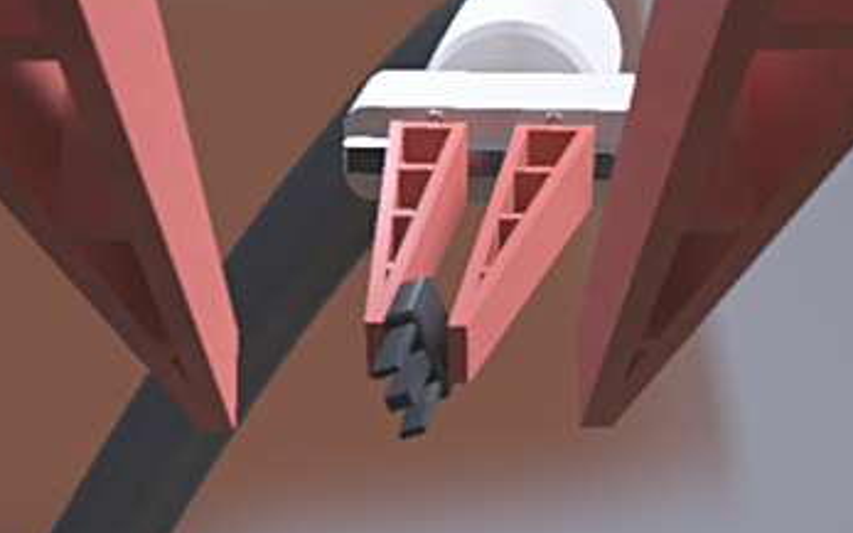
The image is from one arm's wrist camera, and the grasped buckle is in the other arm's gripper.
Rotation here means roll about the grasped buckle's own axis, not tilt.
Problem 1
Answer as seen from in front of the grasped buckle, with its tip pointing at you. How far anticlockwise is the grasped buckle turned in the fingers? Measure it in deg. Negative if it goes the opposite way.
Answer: 21
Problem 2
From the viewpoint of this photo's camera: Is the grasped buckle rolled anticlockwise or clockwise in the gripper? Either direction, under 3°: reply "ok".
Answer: anticlockwise
